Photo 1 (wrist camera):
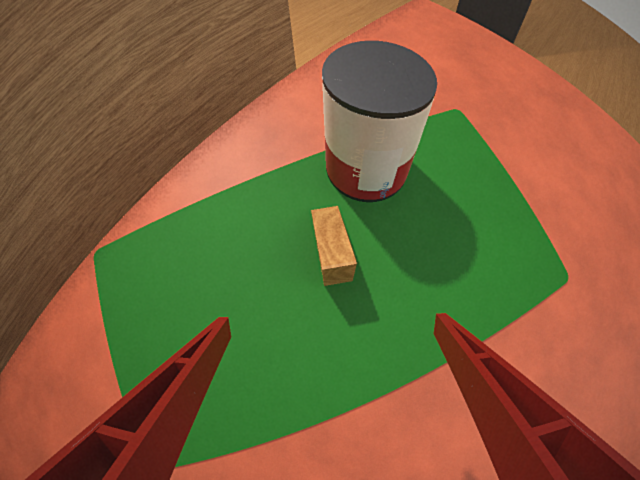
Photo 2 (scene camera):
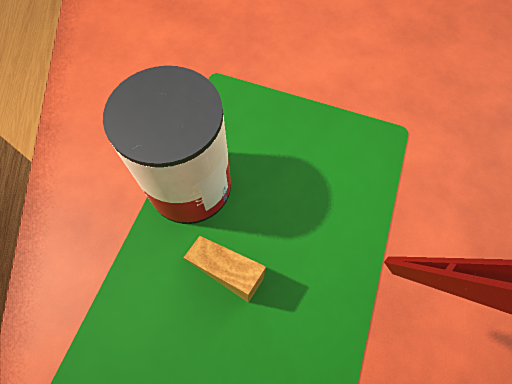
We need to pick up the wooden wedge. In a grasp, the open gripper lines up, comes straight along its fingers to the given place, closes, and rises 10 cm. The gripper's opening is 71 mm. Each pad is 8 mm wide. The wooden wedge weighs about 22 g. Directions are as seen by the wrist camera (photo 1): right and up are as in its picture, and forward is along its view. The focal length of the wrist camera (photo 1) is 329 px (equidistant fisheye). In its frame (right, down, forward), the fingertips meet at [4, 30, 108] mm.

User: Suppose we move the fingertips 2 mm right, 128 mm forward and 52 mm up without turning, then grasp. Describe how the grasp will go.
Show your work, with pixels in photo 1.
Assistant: Open fingertips: [279, 210] and [377, 208]
Their height above the table: 36 mm
Way in: clear.
Between the pads: nothing. They close 13 mm to the side of it.
Answer: The fingers miss it, and close on air.

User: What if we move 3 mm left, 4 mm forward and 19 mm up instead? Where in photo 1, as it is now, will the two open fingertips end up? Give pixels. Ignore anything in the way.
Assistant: [224, 271] and [426, 268]

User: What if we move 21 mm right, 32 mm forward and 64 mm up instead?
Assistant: [295, 162] and [453, 162]
